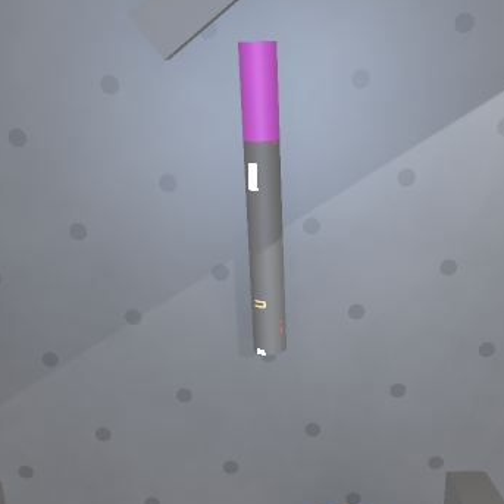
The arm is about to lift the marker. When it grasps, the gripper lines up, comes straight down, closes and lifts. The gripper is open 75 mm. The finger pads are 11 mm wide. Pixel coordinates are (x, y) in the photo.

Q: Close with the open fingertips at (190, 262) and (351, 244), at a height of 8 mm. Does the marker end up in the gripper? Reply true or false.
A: true
